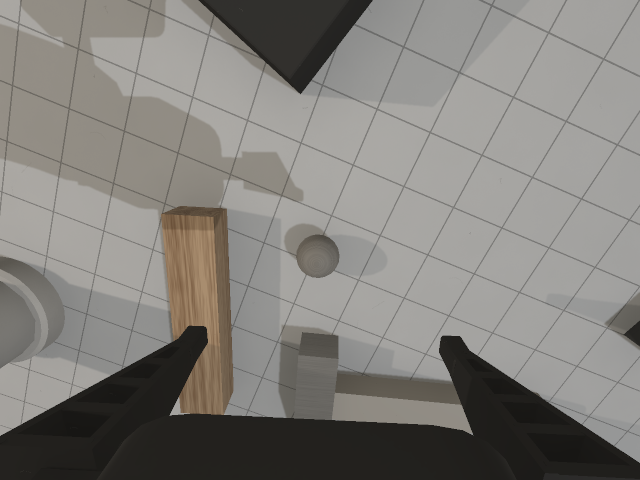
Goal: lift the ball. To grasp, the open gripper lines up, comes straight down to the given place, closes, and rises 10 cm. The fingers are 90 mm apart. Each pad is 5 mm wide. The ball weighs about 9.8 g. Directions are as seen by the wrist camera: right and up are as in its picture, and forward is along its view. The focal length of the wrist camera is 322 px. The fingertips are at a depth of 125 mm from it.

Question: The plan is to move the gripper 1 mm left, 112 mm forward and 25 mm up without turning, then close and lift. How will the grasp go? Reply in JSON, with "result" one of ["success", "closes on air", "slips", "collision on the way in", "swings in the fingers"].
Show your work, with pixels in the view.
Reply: Open fingertips: (258, 256) and (380, 260)
Their height above the table: 14 mm
Way in: clear.
The fingers overlap it by 17 mm from their tips.
Width at the pads: 31 mm
Once gripped, the pads press on it head-on.
Weight: about 9.8 g
Center of mass: (317, 256), 2 mm horizontally from the middle of where it's gripped
The pads can hold that.
Answer: {"result": "success"}
